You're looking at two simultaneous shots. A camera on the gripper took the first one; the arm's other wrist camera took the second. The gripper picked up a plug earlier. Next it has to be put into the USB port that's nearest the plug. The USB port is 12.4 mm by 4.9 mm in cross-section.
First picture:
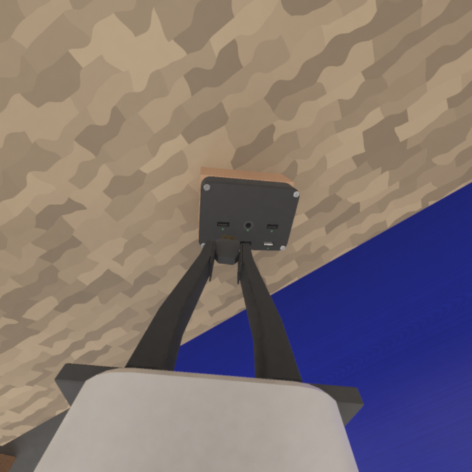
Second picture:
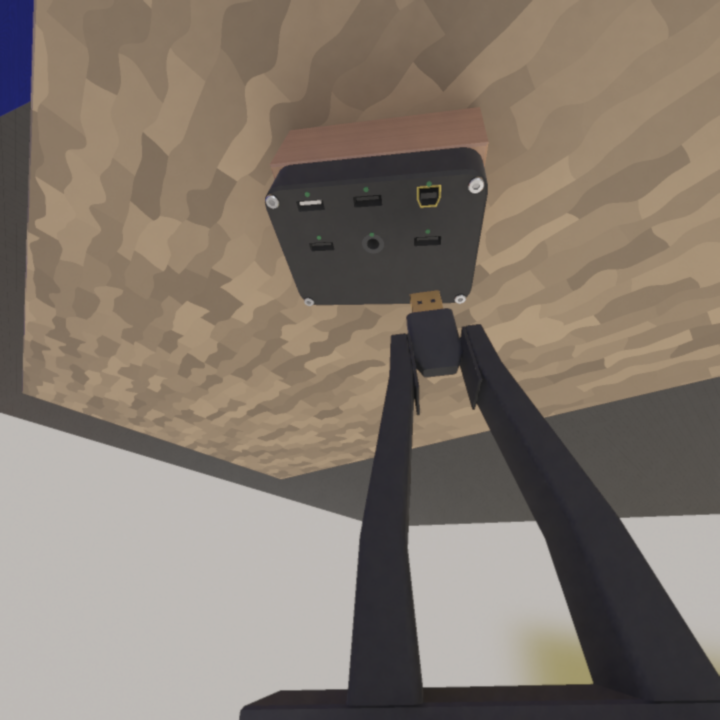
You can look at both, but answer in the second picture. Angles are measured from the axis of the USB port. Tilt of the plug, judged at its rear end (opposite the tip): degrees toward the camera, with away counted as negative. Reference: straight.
-3°

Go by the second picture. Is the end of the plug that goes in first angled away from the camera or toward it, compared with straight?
toward

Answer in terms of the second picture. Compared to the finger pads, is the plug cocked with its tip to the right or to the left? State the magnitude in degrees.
0°

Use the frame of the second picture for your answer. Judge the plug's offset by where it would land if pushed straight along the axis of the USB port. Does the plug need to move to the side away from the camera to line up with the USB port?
No

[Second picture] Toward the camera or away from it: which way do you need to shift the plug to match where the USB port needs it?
Toward
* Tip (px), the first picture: [228, 237]
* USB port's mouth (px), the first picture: [223, 224]
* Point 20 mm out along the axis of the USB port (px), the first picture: [225, 233]
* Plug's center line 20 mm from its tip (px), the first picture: [227, 248]
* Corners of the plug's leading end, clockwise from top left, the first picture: [221, 234], [235, 236], [235, 240], [221, 239]
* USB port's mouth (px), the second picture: [427, 241]
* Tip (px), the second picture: [424, 295]
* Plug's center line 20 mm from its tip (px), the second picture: [432, 332]
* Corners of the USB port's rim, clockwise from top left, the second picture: [414, 237], [441, 235], [440, 245], [414, 246]
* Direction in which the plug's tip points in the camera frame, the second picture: [-0.04, -0.83, 0.56]
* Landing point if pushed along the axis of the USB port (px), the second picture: [424, 246]
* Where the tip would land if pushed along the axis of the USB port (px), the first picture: [224, 221]
